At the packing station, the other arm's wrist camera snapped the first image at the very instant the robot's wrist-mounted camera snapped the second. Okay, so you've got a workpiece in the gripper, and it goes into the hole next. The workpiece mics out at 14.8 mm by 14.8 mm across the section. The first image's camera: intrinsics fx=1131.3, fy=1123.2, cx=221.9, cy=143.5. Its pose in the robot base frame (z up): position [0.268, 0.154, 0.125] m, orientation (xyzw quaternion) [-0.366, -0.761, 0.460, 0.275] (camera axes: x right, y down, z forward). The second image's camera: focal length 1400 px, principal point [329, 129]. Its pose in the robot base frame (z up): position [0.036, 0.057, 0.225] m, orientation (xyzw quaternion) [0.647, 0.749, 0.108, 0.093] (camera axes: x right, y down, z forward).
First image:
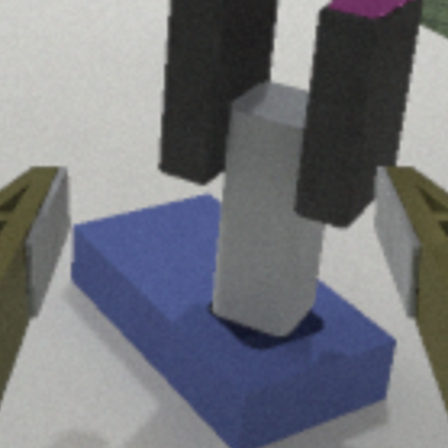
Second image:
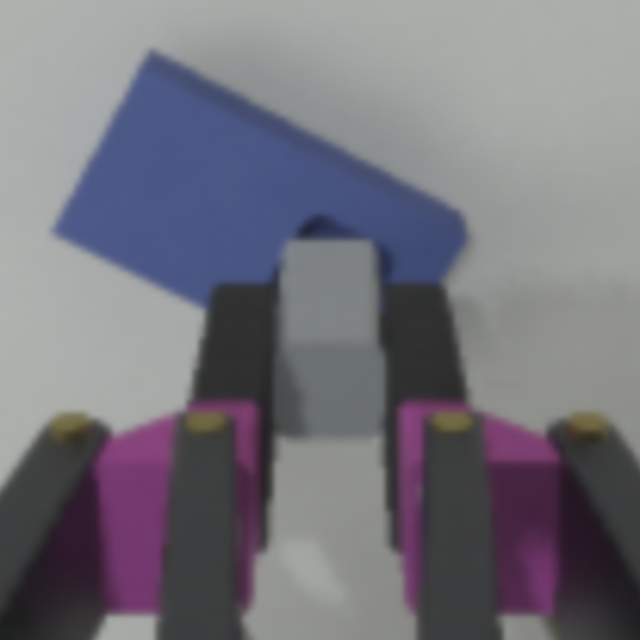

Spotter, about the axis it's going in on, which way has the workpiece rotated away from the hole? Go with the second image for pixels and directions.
Counterclockwise

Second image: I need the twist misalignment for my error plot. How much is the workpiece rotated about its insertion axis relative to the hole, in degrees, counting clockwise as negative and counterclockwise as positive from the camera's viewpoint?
29°

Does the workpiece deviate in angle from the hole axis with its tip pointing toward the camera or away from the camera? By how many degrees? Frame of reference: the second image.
0°

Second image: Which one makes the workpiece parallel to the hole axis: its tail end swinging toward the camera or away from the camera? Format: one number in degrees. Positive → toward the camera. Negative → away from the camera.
0

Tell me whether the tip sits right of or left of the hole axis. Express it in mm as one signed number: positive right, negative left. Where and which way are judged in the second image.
0

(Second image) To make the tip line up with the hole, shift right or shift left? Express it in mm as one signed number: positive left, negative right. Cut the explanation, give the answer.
0

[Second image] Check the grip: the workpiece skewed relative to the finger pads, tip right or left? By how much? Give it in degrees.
0°
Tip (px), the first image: [263, 304]
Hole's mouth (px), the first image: [265, 315]
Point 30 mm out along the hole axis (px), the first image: [283, 164]
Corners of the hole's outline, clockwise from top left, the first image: [199, 303], [276, 281], [332, 327], [254, 354]
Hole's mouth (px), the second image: [331, 274]
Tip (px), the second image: [329, 281]
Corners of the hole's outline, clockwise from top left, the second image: [311, 208], [402, 255], [351, 338], [261, 292]
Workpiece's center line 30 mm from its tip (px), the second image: [329, 363]
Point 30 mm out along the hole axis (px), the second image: [332, 353]
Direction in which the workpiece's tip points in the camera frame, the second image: [0.00, -0.28, 0.96]
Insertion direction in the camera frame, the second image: [0.00, -0.28, 0.96]
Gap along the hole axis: 2 mm
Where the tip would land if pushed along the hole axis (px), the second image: [329, 276]
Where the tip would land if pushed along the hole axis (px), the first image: [262, 315]

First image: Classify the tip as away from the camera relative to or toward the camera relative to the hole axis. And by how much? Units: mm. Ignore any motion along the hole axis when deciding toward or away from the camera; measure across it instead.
0 mm
